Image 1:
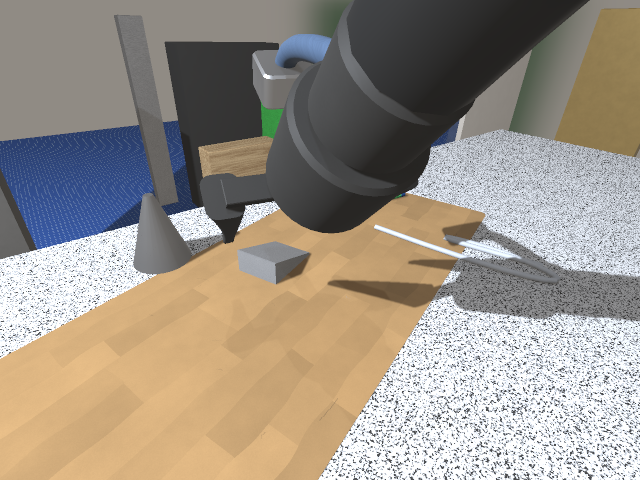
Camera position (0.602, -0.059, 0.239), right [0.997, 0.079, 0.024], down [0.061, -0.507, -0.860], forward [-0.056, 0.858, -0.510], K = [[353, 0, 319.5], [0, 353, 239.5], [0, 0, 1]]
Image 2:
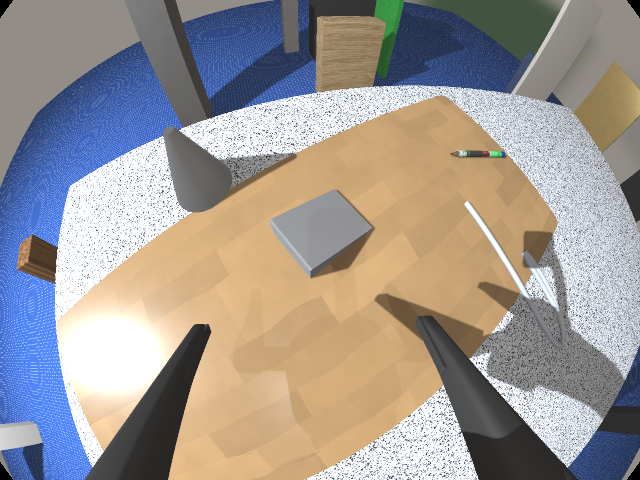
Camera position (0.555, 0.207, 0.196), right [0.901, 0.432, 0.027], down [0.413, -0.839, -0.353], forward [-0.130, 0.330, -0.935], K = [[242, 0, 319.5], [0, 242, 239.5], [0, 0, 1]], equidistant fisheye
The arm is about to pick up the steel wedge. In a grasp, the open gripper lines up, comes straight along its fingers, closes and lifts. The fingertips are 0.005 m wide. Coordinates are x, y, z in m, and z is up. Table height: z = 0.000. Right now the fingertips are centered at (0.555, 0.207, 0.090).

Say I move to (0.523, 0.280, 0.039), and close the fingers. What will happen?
The fingers miss it, and close on air.

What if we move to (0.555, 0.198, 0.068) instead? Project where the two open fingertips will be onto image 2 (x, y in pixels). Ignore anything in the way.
(219, 341) and (393, 336)

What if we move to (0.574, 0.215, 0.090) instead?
(253, 331) and (452, 315)
